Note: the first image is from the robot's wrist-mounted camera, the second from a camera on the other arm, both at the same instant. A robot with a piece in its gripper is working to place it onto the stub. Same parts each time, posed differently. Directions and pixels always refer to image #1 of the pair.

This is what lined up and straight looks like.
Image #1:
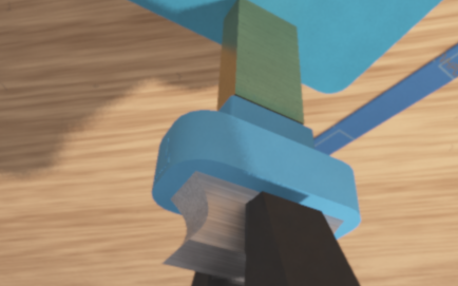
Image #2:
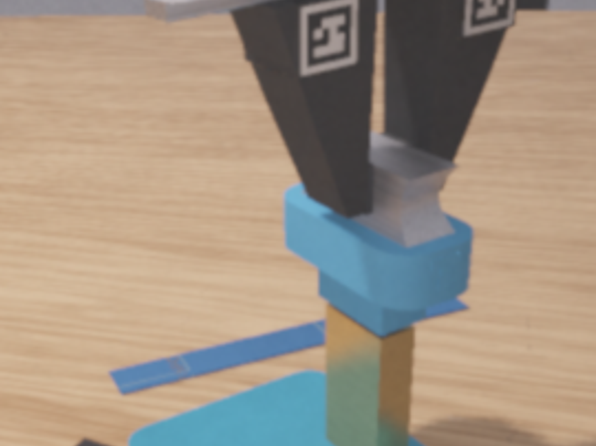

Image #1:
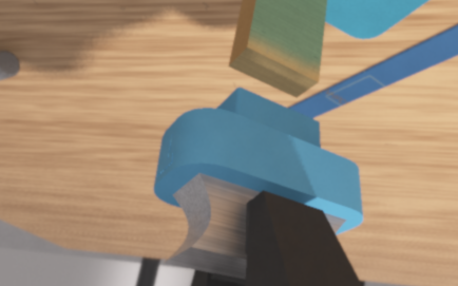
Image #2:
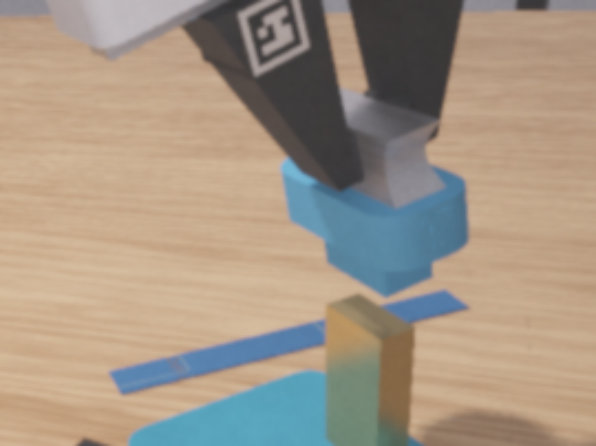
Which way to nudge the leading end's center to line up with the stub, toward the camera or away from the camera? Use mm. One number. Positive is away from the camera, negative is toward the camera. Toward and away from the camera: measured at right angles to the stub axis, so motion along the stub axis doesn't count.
-4.4
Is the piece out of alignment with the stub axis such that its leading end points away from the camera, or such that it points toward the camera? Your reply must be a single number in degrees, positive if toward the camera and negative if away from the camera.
-6
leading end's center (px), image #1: [266, 117]

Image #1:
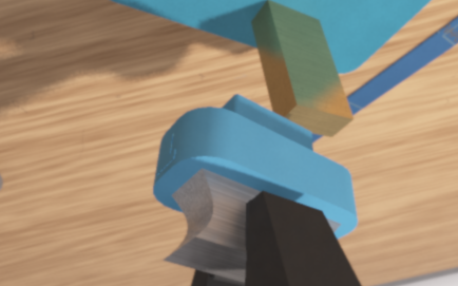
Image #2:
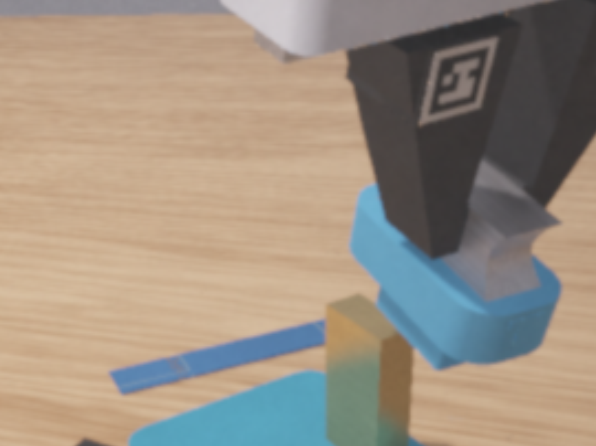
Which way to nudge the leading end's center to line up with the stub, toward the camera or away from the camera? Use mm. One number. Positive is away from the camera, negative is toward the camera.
14.2
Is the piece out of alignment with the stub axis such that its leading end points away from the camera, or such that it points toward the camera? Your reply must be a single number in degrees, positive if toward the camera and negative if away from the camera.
-9
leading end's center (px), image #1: [260, 127]

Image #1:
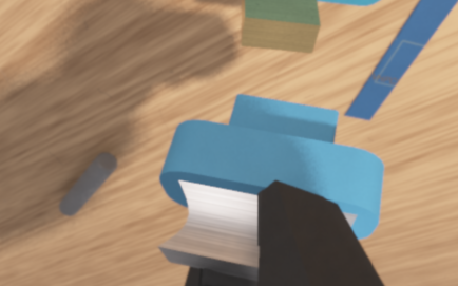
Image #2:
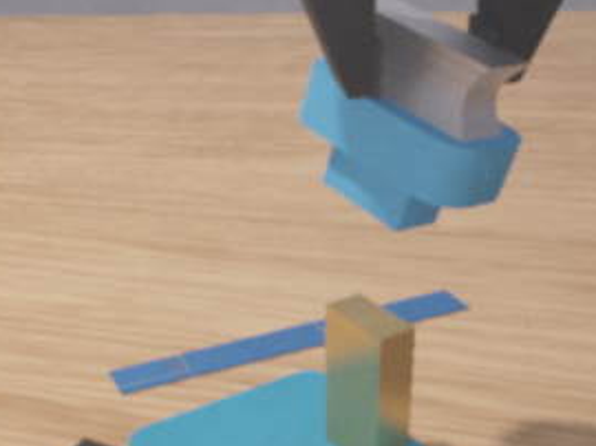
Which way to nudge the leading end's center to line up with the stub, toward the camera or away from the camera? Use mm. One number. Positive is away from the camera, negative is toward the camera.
-2.4
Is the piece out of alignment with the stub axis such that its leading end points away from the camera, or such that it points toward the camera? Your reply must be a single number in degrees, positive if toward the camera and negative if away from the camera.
8
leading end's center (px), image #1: [286, 116]

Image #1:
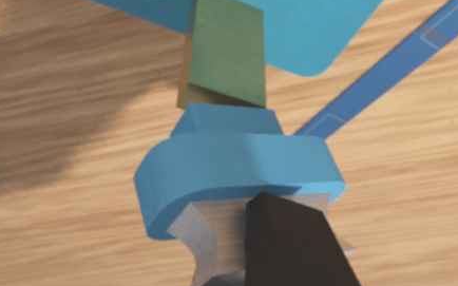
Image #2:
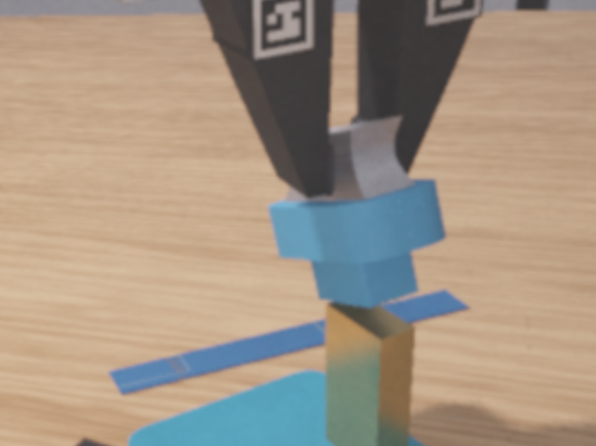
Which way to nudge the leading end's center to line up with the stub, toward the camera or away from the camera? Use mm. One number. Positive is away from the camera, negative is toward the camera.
0.7
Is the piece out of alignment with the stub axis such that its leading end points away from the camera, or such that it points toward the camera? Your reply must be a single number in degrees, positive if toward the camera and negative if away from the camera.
7
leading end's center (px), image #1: [222, 122]
